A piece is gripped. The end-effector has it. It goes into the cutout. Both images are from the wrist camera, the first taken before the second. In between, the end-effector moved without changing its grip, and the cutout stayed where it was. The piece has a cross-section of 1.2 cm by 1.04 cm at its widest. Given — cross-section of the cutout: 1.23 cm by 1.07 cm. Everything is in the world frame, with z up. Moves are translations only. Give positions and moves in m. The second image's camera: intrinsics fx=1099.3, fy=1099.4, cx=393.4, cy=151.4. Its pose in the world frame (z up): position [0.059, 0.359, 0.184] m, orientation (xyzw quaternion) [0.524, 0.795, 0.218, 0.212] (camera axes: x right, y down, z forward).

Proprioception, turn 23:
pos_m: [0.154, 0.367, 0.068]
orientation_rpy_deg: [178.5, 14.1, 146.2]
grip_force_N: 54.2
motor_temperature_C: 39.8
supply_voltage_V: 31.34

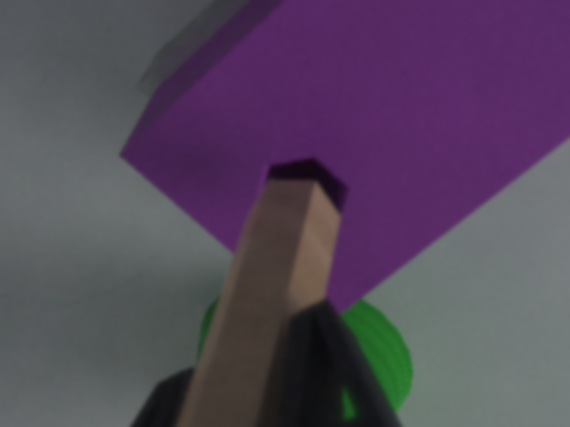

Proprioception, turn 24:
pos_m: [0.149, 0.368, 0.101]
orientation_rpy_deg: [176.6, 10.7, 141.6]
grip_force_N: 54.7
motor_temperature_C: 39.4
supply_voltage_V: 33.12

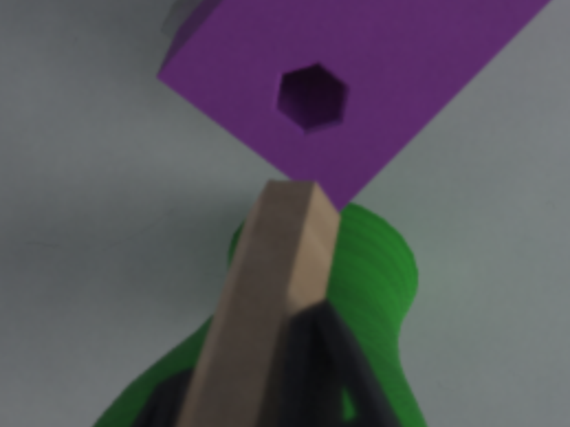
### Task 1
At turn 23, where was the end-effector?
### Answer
[0.154, 0.367, 0.068]
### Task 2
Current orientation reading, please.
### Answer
[176.6, 10.7, 141.6]
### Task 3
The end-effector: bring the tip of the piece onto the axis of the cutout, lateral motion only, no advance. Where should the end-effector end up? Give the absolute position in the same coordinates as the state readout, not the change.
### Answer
[0.151, 0.369, 0.101]
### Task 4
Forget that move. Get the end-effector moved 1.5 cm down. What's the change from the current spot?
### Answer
[0.000, 0.000, -0.015]
